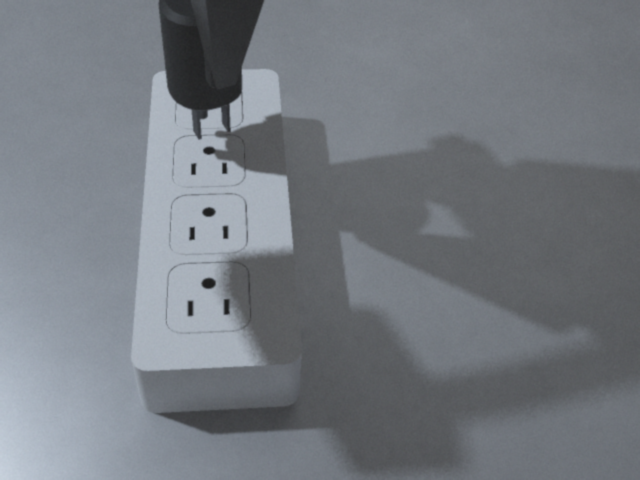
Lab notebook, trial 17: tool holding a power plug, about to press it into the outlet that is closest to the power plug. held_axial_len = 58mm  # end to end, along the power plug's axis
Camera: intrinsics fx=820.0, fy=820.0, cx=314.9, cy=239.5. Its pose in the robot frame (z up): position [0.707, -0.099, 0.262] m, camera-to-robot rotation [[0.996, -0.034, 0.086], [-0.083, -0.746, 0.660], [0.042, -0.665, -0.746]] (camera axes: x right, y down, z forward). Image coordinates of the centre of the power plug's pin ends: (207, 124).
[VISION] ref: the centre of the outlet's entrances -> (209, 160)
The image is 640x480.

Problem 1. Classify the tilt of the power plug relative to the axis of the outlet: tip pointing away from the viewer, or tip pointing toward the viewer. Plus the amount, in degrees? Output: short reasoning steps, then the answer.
If it were straight, the power plug would be seen about 50° from end-on
It's seen about 52° from end-on
Its back end leans 52 - 50 = 2° away from the viewer, so its tip points toward the viewer
Answer: 2 degrees toward

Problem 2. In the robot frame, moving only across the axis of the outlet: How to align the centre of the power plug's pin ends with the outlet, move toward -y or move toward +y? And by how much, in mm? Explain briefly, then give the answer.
Move to the right ≈ -0.4 mm, along [1.00, 0.05, 0.00]
Move away from the viewer ≈ -12.4 mm, along [-0.05, 1.00, 0.00]
y: -0.4 × 0.05 + -12.4 × 1.0 = -12.4 mm
Answer: 12.4 mm -y

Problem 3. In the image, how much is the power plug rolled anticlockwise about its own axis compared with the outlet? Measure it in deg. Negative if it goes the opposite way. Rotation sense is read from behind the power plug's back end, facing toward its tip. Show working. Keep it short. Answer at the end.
Across its tip, its midline runs from (191, 129) to (223, 120)
Matched to the outlet, that would run from (190, 125) to (224, 124)
So it's rolled about 21° anticlockwise
Answer: +21

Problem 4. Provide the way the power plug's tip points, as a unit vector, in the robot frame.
[0.00, -0.04, -1.00]

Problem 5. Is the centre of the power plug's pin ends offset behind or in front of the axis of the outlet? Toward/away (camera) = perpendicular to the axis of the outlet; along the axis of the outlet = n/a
Behind

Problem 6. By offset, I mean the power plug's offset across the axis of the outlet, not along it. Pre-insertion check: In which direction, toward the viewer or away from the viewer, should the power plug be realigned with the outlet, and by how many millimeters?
Toward the viewer, 12.4 mm

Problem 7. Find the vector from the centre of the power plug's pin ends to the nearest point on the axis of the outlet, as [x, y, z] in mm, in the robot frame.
[0.2, -12.4, 0.0]
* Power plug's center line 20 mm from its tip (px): (204, 85)
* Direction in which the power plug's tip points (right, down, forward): [-0.04, 0.69, 0.72]
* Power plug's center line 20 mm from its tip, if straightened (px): (204, 86)
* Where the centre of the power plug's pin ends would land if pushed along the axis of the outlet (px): (208, 140)
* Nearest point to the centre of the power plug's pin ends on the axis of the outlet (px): (208, 144)
